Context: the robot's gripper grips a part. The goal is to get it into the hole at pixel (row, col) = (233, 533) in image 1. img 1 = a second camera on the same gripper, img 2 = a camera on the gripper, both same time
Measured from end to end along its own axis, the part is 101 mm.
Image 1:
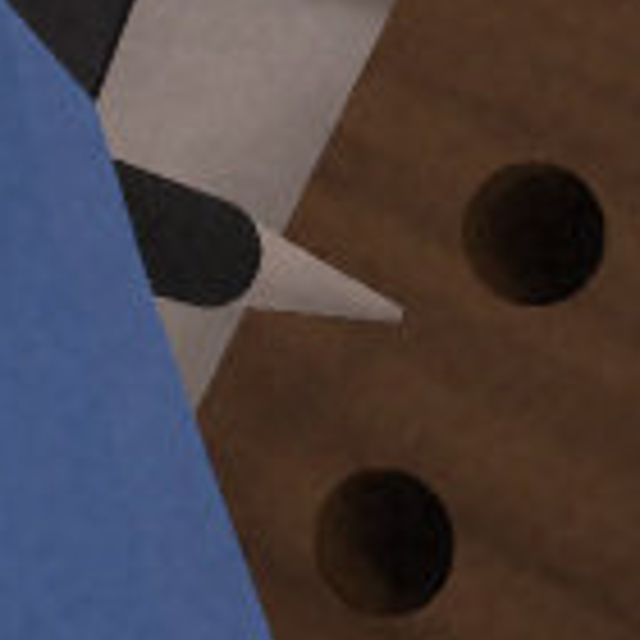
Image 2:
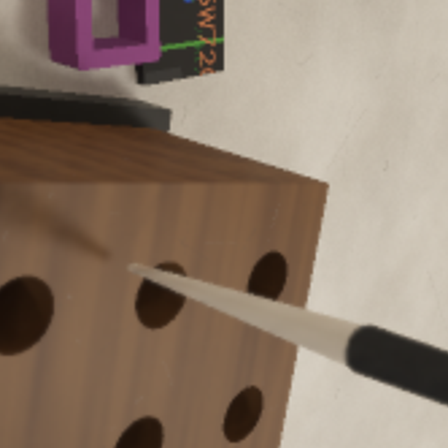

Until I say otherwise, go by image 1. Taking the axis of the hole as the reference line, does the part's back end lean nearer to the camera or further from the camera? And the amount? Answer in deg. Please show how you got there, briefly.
If it were straight, the part would be seen about 18° from end-on
It's seen about 18° from end-on
Its back end leans 18 - 18 = 0°
Answer: 0°

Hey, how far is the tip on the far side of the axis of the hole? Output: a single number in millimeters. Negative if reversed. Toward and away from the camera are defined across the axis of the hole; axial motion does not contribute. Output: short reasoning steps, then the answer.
Image 1: tip at (394, 313), hole at (533, 233)
Image 2: tip at (130, 266), hole at (162, 295)
Let g be the gap along the axis, d the offset away from image 1's camera, and s the offset downward in image 1
s ≈ 10.0 mm
In image 1 it looks 7.0 mm out along the axis: 0.27 g + 0.96 d - 0.08 s = 7.0
In image 2 it looks -5.6 mm out along the axis: 0.79 g - 0.26 d - 0.56 s = -5.6
Solving: g = 2.4 mm, d = 7.4 mm
Answer: +7.4
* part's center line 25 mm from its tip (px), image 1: (290, 279)
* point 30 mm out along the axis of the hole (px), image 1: (423, 180)
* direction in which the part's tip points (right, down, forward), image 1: [0.46, 0.24, 0.86]
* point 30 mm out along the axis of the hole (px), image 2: (317, 351)
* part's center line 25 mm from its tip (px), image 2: (268, 315)
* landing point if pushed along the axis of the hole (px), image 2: (118, 262)
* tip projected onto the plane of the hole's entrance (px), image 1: (403, 316)
